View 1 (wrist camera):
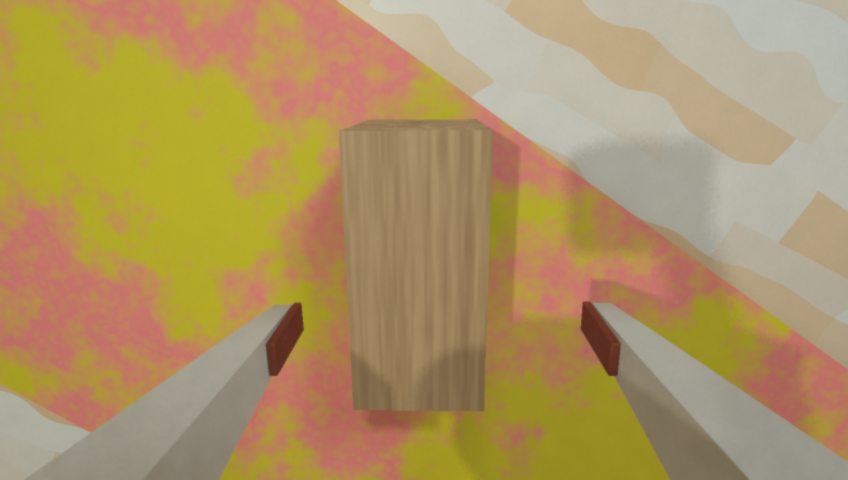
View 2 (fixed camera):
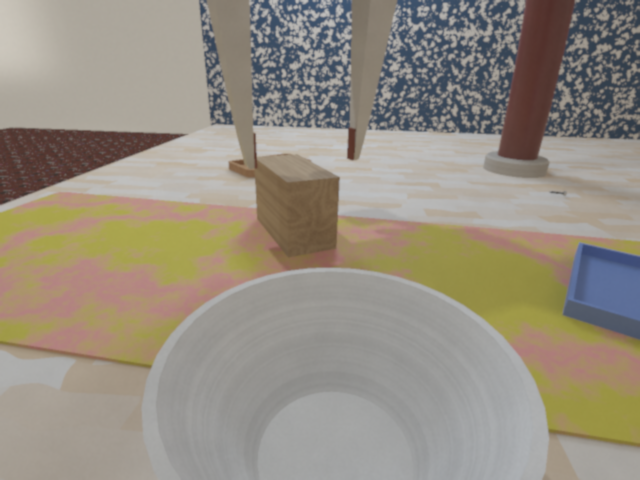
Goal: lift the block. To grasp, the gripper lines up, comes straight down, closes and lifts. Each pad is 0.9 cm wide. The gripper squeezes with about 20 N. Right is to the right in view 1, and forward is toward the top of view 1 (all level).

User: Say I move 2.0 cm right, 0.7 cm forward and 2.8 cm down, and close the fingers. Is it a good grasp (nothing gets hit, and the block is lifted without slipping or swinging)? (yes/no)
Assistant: no

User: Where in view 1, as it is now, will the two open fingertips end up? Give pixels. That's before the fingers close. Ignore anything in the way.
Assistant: (380, 263) and (620, 261)

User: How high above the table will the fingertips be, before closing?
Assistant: 3.6 cm

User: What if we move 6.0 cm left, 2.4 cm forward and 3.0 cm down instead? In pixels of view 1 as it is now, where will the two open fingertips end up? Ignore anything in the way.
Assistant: (150, 214) and (386, 211)

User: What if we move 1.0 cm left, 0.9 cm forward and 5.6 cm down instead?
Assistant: (313, 236) and (519, 235)

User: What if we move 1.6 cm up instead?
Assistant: (287, 341) and (597, 341)
